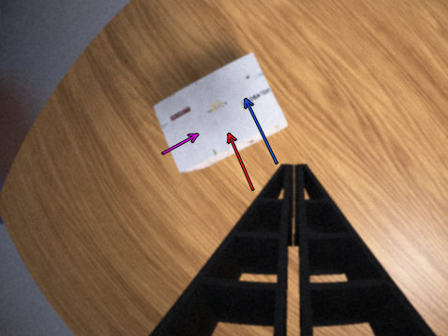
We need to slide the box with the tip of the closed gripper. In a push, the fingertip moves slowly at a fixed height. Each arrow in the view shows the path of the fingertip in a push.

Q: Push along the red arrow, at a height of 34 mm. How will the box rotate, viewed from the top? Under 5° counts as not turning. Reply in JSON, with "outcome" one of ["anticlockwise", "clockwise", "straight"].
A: {"outcome": "straight"}
